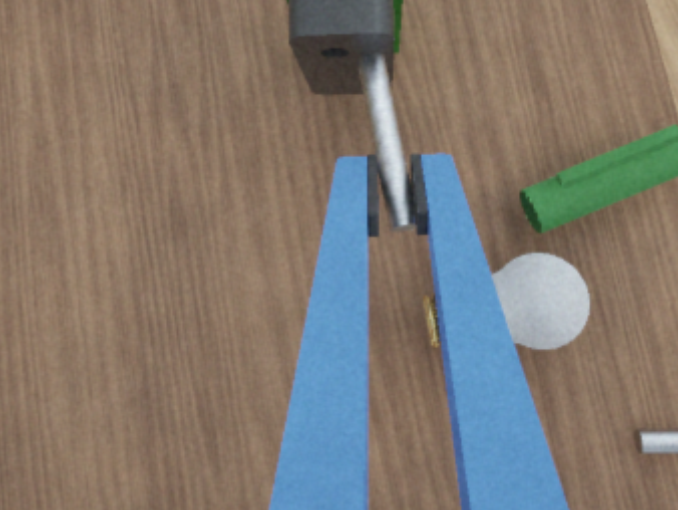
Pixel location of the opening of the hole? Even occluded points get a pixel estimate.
[335, 52]
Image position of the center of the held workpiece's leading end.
[370, 59]
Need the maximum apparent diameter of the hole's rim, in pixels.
29
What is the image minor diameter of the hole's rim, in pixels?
9
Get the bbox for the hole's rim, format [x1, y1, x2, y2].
[320, 48, 349, 57]
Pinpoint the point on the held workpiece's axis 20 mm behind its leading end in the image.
[387, 144]
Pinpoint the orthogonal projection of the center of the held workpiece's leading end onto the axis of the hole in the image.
[335, 58]
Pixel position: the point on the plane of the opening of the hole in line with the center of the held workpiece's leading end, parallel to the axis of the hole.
[370, 54]
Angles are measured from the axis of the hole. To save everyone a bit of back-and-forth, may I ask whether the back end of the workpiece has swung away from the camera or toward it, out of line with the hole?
Toward
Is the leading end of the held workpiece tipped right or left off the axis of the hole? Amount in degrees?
8° left
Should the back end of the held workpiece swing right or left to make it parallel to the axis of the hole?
Left
